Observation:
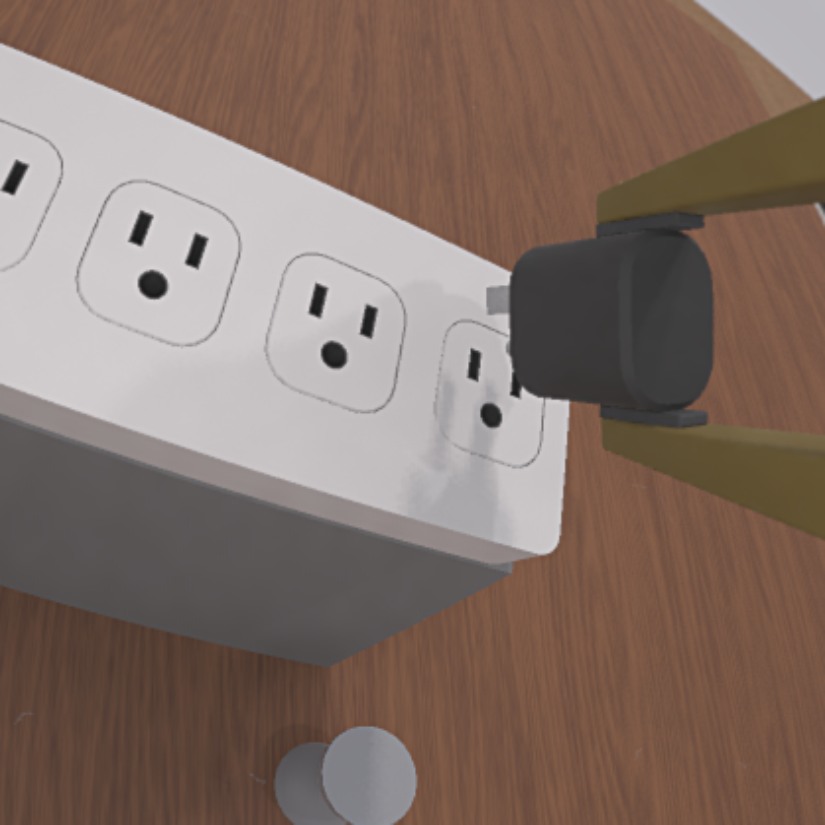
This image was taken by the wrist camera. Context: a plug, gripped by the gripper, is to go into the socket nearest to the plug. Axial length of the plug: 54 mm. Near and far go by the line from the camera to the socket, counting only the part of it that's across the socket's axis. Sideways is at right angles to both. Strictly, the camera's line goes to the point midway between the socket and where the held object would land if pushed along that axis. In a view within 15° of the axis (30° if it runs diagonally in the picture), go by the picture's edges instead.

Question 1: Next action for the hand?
Swing the plug's back end 16° toward the top of the picture and 14° to the far side, pivoting on its tip. Twist it 23° clockwise, as seen from its back end. Shift the plug 12 mm toward the bottom of the picture and 6 mm to the near side. Then push it straight in.

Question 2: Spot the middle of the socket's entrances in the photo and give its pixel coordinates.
x=493, y=393

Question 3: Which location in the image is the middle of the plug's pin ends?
x=512, y=322

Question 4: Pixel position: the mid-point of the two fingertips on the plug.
x=611, y=320

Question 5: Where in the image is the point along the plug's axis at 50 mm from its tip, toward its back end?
x=660, y=320

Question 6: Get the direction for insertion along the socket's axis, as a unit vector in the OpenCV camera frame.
[-0.57, 0.29, 0.77]

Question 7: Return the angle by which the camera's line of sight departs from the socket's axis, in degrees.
41°

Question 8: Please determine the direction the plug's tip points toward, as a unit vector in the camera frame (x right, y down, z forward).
[-0.51, -0.06, 0.86]

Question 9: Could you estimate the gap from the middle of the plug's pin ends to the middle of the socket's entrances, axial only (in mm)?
11 mm

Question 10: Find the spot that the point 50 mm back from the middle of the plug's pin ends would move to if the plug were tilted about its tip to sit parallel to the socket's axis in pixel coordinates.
x=669, y=231

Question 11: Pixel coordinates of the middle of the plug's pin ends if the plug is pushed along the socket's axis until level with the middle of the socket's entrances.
x=485, y=338

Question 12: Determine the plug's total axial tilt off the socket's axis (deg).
21°
